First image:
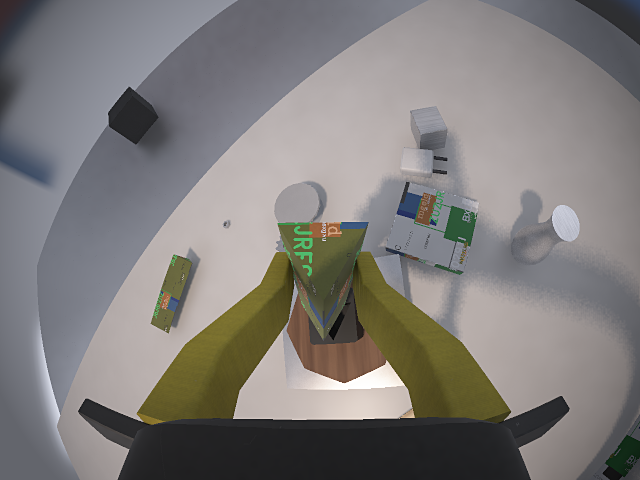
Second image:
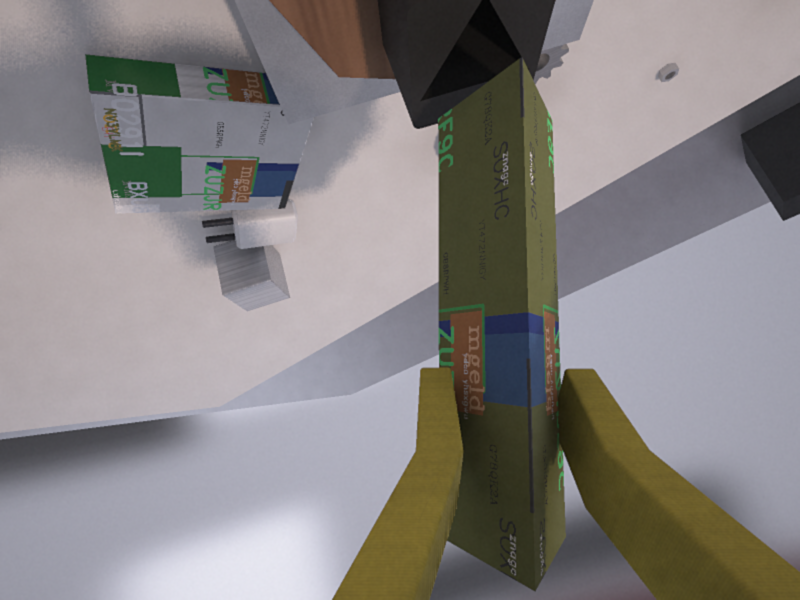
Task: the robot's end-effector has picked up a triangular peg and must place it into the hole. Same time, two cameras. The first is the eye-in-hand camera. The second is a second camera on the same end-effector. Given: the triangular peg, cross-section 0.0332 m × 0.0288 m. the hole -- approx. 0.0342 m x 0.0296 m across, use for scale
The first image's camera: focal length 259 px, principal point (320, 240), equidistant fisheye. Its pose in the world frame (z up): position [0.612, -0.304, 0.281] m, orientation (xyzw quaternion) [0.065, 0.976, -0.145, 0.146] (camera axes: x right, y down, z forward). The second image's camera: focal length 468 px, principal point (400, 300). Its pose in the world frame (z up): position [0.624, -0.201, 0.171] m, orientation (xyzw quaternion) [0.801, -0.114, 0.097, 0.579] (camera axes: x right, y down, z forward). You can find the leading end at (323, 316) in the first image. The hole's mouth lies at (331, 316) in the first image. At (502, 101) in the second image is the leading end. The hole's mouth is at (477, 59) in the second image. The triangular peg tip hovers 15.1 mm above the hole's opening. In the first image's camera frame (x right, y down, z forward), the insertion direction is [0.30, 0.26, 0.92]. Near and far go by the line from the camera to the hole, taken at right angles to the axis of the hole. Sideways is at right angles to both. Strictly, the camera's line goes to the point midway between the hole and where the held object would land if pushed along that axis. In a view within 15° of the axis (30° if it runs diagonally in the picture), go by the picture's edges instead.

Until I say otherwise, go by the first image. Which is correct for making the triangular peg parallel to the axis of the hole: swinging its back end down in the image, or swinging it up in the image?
Down
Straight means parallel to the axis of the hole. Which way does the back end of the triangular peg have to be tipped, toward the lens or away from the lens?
Away from the lens
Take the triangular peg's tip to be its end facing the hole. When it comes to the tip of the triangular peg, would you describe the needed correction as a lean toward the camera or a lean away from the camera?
Toward
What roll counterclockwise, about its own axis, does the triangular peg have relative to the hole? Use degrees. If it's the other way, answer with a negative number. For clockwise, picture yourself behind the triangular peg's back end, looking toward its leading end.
-3
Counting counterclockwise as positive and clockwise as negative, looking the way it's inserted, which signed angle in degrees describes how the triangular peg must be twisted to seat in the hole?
3°
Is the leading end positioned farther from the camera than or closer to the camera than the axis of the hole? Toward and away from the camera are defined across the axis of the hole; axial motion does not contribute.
Farther
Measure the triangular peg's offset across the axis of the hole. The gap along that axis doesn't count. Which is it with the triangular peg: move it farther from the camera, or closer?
Move it closer to the camera, 1.9 mm.
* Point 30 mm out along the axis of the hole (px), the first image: (319, 317)
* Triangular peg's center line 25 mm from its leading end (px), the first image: (323, 308)
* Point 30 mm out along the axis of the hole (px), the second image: (517, 145)
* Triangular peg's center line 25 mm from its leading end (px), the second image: (504, 191)
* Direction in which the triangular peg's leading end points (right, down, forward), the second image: [0.01, -0.99, 0.12]
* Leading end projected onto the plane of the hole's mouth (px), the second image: (483, 59)
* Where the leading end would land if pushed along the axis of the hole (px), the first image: (329, 315)
